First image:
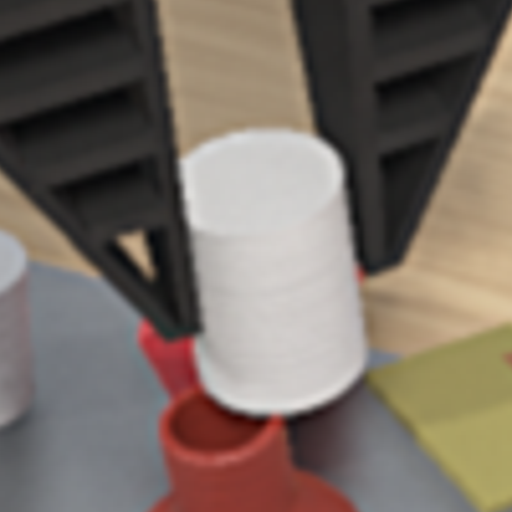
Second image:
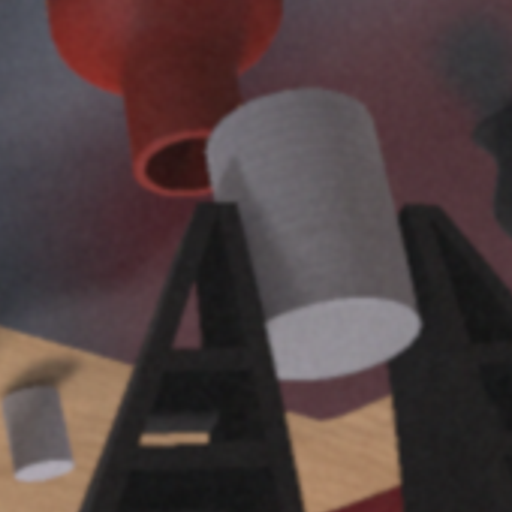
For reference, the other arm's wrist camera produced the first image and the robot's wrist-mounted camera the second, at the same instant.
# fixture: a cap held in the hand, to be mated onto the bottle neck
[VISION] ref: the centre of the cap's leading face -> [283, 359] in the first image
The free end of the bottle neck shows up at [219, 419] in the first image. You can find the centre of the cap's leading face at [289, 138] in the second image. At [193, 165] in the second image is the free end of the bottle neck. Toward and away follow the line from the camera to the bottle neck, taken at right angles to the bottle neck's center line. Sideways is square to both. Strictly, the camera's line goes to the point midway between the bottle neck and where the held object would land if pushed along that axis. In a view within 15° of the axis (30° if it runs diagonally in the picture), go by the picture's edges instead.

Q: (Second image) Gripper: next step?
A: Shift the cap 10.1 mm left and 1.9 mm to the far side. Then slide it straight on.
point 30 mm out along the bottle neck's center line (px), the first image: [173, 175]
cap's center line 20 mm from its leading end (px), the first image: [256, 201]
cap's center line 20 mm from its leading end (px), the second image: [325, 318]
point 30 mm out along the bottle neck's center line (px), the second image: [234, 442]
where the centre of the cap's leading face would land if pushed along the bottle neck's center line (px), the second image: [289, 136]
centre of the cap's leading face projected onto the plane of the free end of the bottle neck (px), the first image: [283, 360]

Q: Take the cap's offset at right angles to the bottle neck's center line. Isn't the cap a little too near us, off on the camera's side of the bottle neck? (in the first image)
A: No

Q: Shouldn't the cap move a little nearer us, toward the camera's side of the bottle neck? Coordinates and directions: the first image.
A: Yes
